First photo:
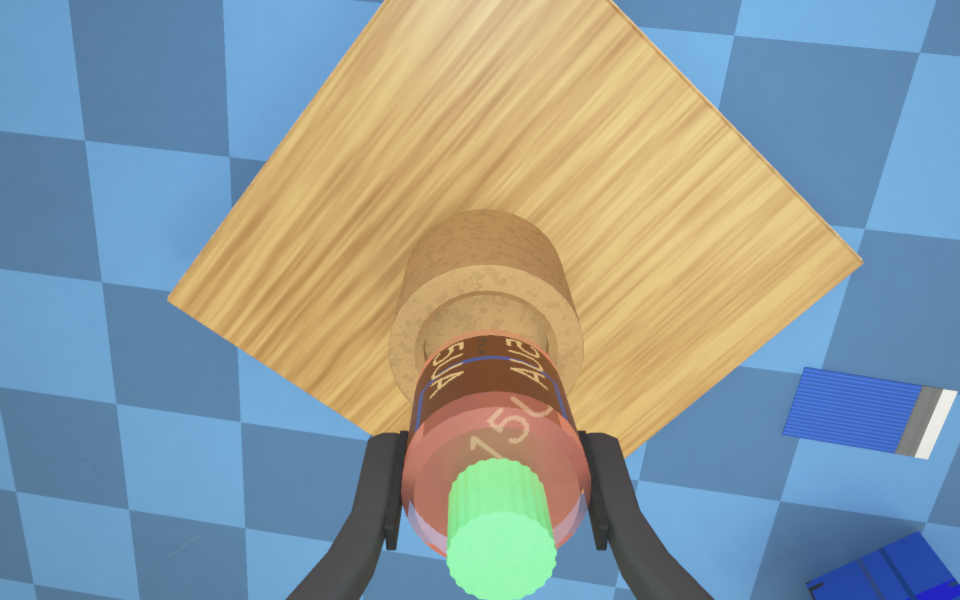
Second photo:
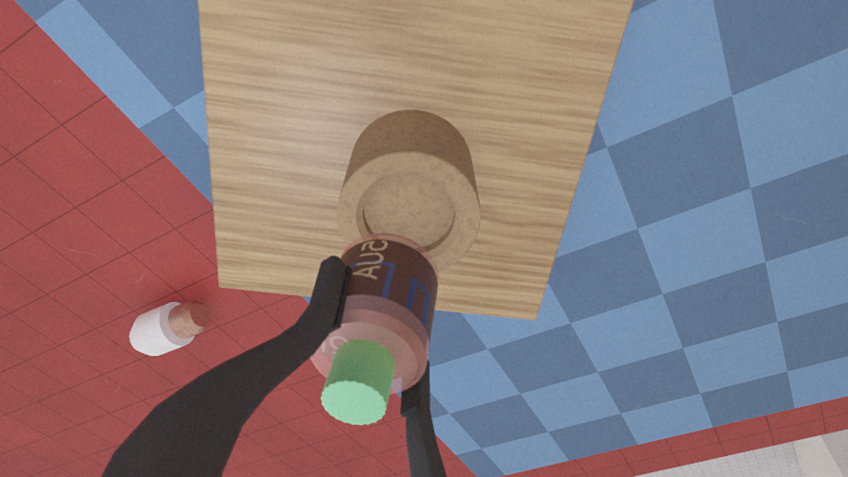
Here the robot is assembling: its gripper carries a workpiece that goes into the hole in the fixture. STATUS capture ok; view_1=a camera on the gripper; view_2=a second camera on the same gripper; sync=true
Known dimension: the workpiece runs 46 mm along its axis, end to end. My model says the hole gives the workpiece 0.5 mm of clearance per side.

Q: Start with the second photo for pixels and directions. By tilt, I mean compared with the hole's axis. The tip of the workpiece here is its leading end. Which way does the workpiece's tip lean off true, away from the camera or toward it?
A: Toward
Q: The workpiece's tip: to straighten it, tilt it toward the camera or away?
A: Away, by 4°.
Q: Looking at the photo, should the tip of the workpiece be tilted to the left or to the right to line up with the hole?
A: To the left.
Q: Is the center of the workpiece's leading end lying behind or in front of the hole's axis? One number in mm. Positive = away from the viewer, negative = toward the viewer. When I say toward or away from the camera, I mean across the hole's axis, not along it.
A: +4
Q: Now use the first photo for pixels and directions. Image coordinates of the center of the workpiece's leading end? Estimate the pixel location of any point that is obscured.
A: (488, 392)
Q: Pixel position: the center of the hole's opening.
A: (486, 355)
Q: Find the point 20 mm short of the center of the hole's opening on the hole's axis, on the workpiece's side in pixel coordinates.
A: (487, 406)
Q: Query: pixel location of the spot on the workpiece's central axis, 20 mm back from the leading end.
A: (492, 448)
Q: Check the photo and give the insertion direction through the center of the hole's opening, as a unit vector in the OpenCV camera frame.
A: [0.00, -0.44, 0.90]
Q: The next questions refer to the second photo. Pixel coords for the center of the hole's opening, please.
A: (408, 219)
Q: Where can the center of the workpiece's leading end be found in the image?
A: (389, 270)
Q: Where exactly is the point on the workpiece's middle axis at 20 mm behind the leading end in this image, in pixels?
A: (376, 319)
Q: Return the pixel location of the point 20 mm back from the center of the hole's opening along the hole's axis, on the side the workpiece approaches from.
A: (407, 254)
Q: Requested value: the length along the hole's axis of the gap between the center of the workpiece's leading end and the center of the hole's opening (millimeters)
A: 24
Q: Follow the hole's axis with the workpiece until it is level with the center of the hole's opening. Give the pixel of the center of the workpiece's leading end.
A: (393, 228)
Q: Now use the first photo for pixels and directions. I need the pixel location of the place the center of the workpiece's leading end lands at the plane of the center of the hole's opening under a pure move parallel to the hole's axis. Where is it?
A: (486, 333)
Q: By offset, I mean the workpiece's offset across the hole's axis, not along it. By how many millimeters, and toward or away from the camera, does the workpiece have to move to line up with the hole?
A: 6 mm away from the camera.
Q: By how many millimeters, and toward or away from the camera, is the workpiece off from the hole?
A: 6 mm toward the camera.
